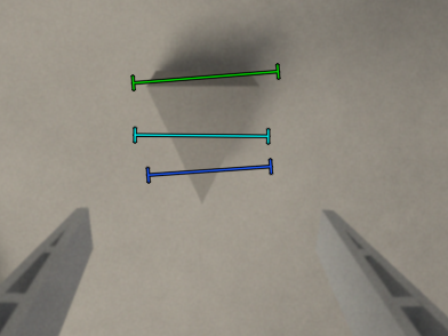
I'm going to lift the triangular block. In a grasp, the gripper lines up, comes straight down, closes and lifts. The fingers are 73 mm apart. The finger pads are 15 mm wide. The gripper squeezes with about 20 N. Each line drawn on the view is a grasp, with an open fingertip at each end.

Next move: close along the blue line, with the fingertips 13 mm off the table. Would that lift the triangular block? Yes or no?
Yes
